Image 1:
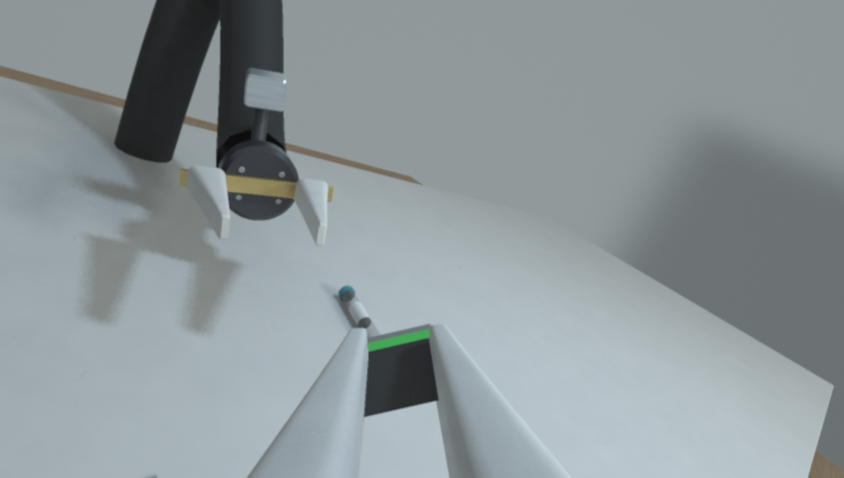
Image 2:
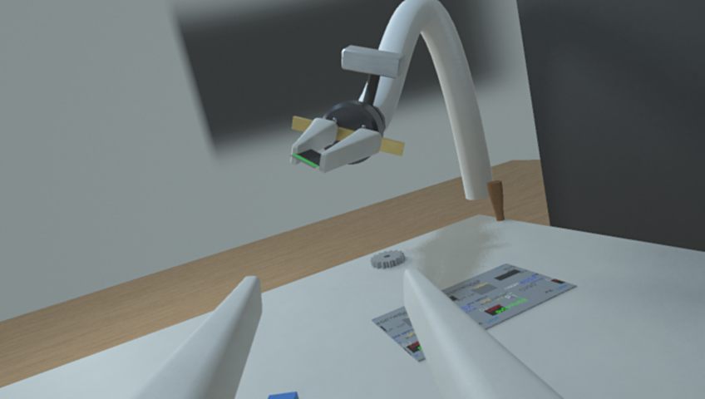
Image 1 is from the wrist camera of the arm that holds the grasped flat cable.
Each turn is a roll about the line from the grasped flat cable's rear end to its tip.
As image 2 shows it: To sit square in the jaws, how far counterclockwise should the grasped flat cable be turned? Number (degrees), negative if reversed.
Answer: +12
